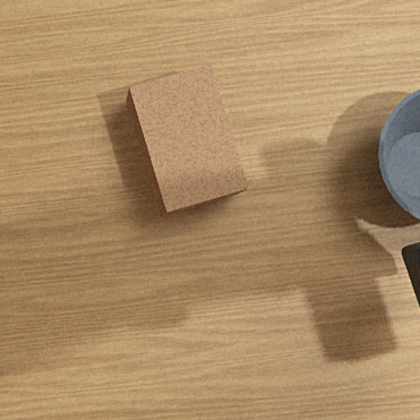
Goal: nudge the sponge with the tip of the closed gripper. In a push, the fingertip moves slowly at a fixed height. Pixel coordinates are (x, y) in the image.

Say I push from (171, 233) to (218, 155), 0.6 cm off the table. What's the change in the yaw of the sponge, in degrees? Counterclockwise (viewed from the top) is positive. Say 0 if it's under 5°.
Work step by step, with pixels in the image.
In the image, it goes mostly up.
The center of mass is at (184, 142).
The push's line passes right of the center of mass.
Pushing up, right of the center of mass, turns it counterclockwise.
Answer: 25
